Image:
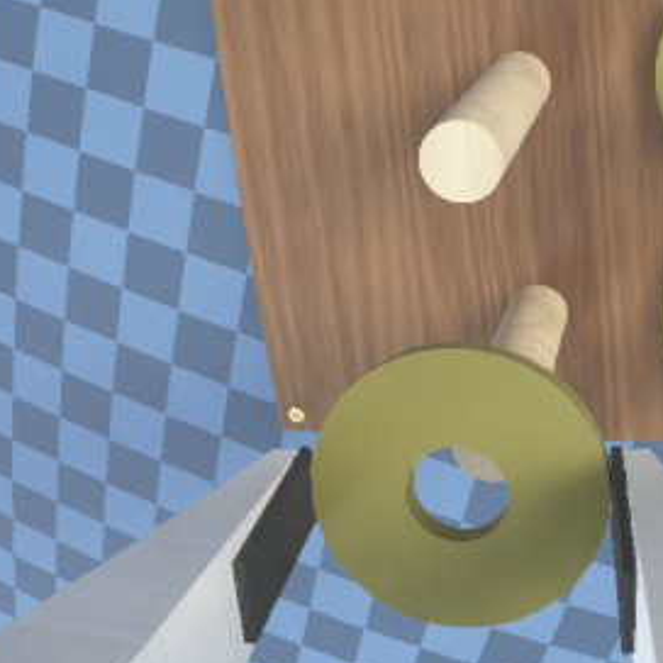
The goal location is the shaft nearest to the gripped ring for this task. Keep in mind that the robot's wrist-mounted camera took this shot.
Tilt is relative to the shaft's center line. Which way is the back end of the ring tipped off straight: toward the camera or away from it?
The back end is tipped toward the camera.
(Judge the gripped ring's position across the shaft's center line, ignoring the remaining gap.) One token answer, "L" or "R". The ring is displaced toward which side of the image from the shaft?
L
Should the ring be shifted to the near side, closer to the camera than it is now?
No
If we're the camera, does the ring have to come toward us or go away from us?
away from us
